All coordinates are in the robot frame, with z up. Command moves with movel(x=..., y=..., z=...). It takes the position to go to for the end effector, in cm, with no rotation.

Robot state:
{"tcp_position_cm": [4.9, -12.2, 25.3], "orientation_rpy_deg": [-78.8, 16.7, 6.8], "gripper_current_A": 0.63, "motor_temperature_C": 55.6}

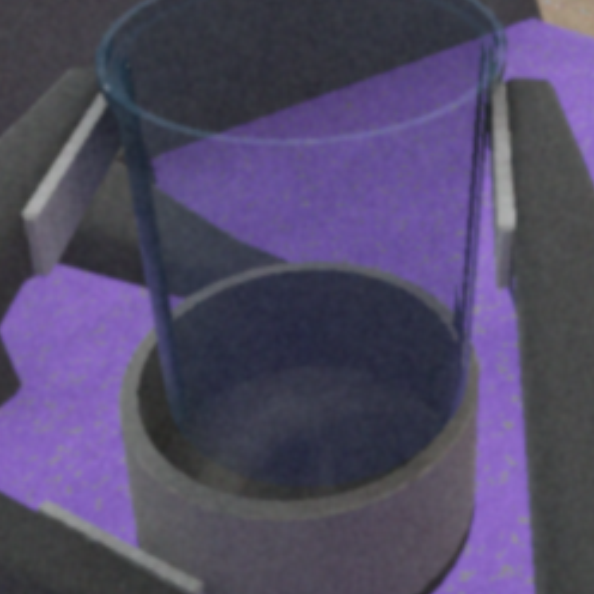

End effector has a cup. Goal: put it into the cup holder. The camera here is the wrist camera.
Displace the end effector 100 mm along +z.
movel(x=4.9, y=-12.2, z=35.3)
